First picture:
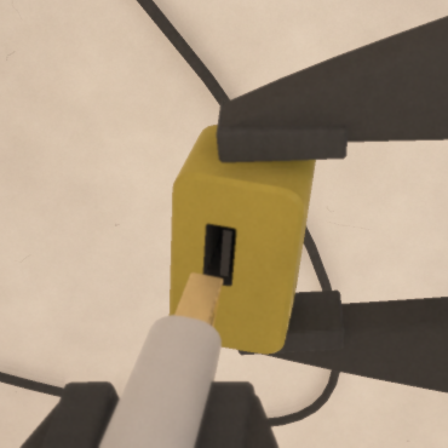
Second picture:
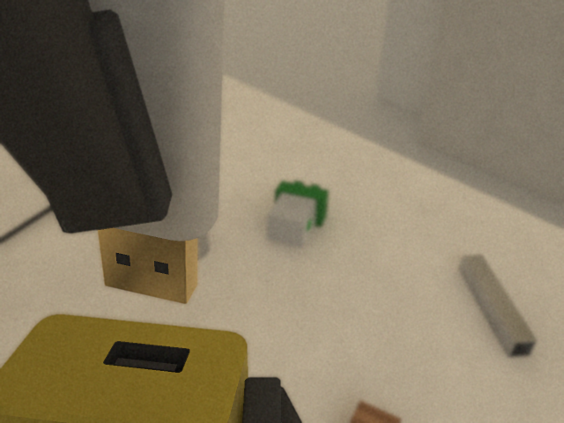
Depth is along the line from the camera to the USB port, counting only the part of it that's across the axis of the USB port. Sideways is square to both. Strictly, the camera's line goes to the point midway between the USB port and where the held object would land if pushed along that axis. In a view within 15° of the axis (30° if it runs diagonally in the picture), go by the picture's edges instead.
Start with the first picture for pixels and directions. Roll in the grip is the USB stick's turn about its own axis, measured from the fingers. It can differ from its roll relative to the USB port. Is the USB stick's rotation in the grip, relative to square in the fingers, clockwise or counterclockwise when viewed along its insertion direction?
Clockwise
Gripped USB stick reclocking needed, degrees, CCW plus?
+15°
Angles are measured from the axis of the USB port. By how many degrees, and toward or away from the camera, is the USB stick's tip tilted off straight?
5 degrees, away from the camera.
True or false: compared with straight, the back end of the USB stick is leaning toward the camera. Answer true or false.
true
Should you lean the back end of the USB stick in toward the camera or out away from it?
away
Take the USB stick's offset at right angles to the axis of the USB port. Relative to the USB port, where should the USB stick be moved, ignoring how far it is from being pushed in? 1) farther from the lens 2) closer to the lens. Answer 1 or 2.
1
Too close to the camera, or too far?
Too close.
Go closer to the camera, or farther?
Farther.
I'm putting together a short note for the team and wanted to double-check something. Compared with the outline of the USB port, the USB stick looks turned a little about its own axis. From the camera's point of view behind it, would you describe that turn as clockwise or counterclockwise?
Clockwise
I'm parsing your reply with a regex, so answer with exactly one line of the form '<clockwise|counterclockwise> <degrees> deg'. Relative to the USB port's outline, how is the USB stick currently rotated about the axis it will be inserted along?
clockwise 4 deg
